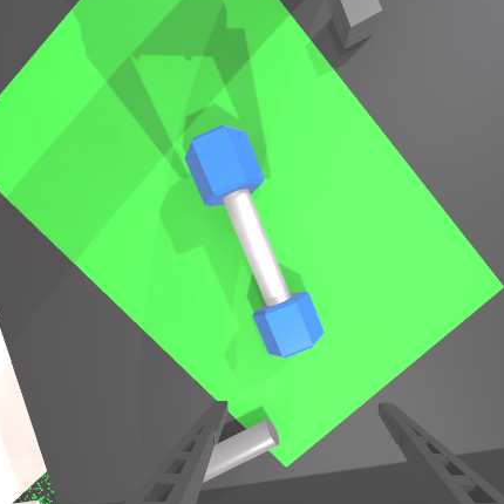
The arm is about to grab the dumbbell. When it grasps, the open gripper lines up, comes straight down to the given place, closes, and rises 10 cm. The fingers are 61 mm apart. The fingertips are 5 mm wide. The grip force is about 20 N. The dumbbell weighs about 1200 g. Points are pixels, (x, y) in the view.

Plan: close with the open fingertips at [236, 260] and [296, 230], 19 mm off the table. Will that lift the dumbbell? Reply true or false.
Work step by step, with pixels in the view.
Way in: clear.
The fingers overlap it by 18 mm from their tips.
Width at the pads: 24 mm
Once gripped, the pads press on it about 5° from head-on.
Weight: about 1200 g
Center of mass: [258, 249], 0 mm horizontally from the middle of where it's gripped
The pads can hold that.
Answer: true
